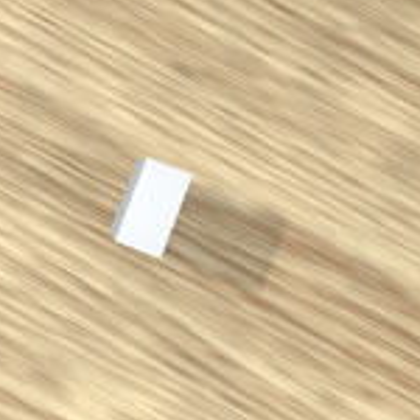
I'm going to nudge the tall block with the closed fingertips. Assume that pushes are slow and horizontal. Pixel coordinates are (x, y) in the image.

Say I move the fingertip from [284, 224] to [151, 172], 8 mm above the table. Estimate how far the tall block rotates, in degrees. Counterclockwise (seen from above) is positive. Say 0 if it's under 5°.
42
